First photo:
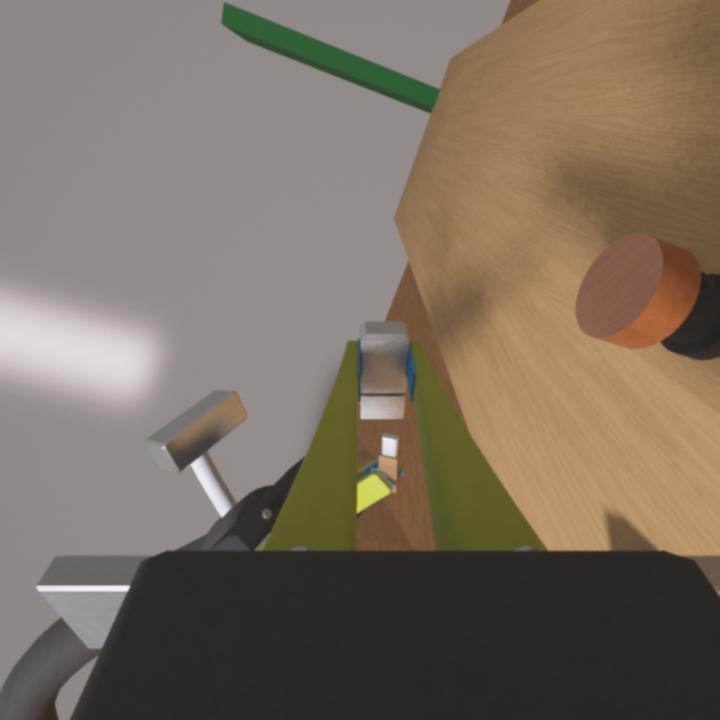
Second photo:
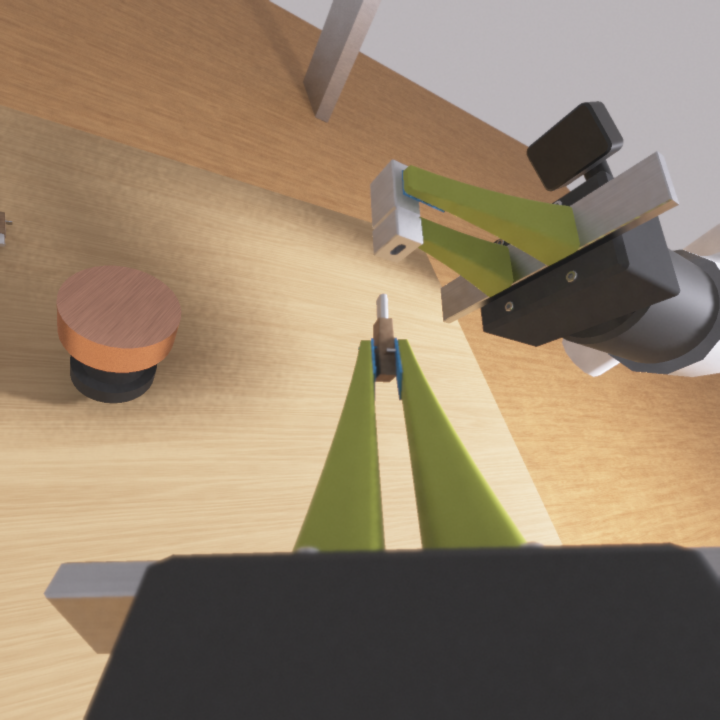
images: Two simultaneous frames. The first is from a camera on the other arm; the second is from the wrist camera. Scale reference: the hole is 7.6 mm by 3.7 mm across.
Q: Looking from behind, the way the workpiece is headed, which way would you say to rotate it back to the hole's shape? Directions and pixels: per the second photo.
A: Clockwise.

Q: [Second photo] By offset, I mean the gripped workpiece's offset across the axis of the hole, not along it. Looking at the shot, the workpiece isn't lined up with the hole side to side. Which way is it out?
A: Left

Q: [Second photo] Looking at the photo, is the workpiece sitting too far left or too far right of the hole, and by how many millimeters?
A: Too far left, 7.1 mm

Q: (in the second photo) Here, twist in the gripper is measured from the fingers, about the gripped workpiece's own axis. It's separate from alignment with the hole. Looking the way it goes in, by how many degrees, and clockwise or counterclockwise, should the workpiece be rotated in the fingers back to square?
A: It should be rotated 14° counterclockwise back to square.
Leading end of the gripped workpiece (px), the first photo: [390, 436]
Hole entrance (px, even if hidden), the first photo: [381, 409]
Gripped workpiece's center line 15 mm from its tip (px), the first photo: [389, 462]
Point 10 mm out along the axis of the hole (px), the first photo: [380, 429]
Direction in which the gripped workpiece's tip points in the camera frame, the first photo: [-0.01, -0.84, -0.55]
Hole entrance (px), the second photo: [397, 249]
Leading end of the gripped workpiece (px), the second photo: [381, 297]
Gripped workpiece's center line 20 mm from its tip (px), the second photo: [383, 349]
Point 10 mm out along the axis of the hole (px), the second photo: [399, 273]
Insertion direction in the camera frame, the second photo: [-0.03, -0.95, 0.32]
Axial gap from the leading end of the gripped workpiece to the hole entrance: 19.2 mm
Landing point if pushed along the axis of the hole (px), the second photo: [378, 251]
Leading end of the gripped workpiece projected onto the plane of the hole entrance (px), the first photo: [392, 399]

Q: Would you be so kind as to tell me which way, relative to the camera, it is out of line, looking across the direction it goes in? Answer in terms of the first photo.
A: Away from the camera

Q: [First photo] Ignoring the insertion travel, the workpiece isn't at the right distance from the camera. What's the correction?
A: Bring it closer to the camera.
